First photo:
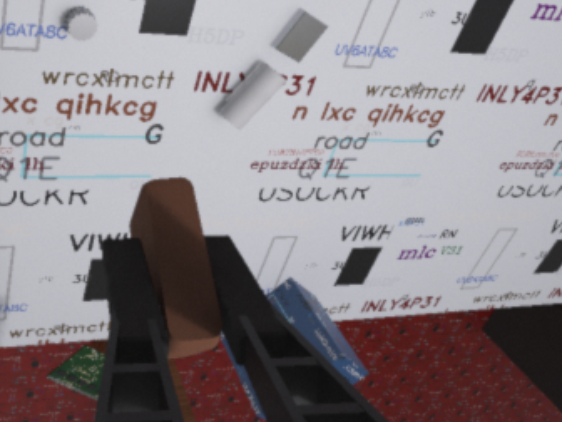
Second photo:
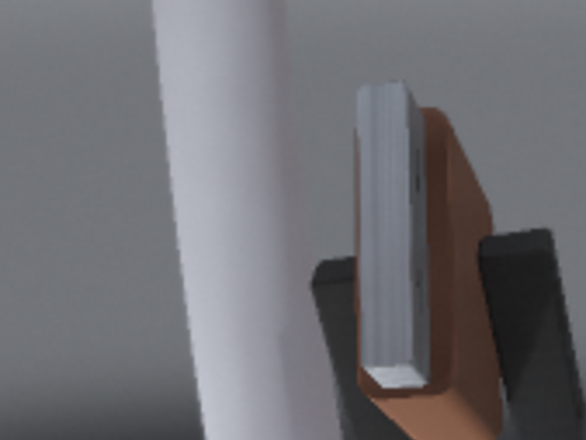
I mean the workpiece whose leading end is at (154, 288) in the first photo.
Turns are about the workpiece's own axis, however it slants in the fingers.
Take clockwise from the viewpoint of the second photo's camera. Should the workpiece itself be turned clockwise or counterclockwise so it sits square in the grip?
Counterclockwise
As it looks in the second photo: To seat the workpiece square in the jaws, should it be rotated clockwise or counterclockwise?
Counterclockwise
